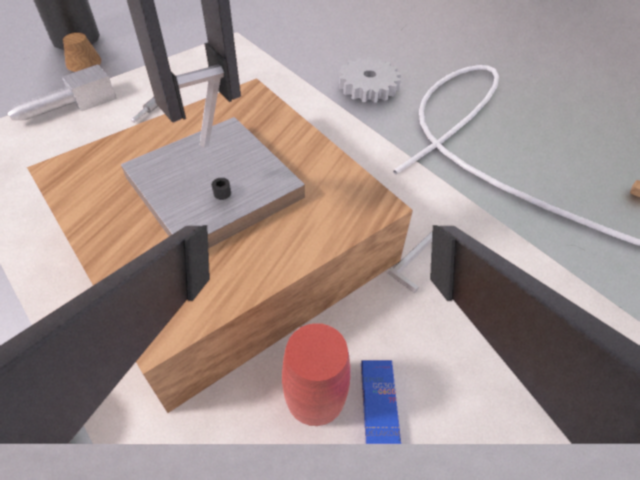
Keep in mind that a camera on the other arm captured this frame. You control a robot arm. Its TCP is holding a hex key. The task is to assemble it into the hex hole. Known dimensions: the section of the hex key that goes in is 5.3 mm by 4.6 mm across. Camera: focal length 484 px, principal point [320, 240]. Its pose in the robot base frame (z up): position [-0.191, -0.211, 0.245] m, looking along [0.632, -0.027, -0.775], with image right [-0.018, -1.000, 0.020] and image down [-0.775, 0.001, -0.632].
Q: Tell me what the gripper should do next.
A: Tilt the hex key's top 12° left and 17° away from the camera, pivoting on its lower end. Move the hex key 4.0 mm right and 10.2 mm toward the camera. Then push it straight in.
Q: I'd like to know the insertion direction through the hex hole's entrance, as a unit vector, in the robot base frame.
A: [0.00, 0.00, -1.00]
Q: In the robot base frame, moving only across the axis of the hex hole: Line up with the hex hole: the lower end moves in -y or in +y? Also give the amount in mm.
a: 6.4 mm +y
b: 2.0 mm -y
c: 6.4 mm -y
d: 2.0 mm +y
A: c
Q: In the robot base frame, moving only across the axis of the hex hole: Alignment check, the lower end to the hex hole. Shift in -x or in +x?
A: -x
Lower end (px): [204, 143]
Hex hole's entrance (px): [220, 183]
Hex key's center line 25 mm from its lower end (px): [209, 111]
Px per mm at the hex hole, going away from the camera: 1.3
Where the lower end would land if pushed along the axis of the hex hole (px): [210, 172]
